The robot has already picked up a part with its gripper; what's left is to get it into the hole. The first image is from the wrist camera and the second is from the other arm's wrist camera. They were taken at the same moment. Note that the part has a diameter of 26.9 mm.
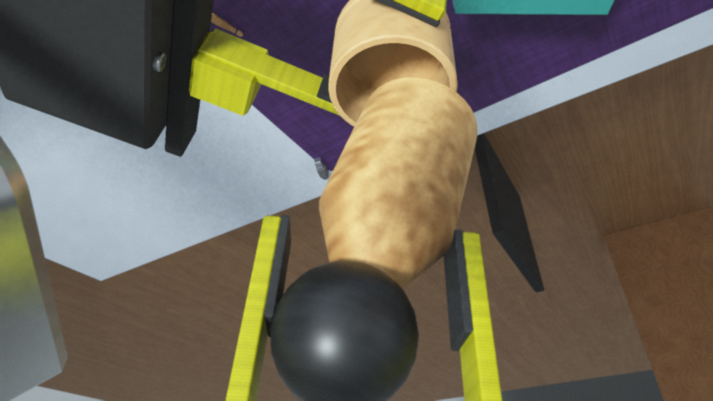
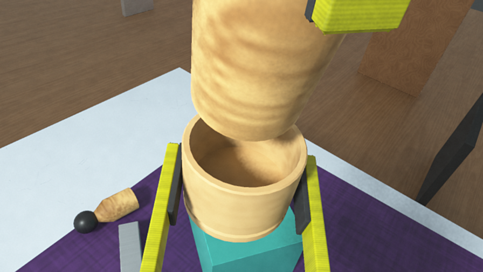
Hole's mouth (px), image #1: (392, 92)
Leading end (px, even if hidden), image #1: (419, 125)
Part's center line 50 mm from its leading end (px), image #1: (352, 313)
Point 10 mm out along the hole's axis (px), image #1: (392, 120)
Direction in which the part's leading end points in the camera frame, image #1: [0.31, -0.73, 0.61]
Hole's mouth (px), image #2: (245, 141)
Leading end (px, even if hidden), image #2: (247, 93)
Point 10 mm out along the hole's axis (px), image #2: (251, 110)
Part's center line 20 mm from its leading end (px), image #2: (265, 28)
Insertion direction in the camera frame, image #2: [-0.11, 0.70, 0.71]
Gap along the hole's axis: 9.8 mm
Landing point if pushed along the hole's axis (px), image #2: (242, 122)
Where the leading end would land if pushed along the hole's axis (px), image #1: (417, 97)

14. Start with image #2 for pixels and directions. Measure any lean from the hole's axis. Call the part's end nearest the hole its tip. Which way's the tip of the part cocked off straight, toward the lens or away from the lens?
Away

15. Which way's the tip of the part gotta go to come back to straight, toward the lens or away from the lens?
Toward

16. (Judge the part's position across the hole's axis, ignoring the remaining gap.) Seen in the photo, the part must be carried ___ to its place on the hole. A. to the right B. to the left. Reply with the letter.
A

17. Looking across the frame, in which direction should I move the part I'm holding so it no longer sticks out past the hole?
To the right.

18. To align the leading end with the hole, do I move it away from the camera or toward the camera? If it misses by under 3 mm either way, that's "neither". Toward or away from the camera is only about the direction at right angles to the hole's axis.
Toward

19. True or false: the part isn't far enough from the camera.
False

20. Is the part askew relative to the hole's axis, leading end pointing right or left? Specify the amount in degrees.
Left, 4°

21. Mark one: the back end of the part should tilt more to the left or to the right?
left
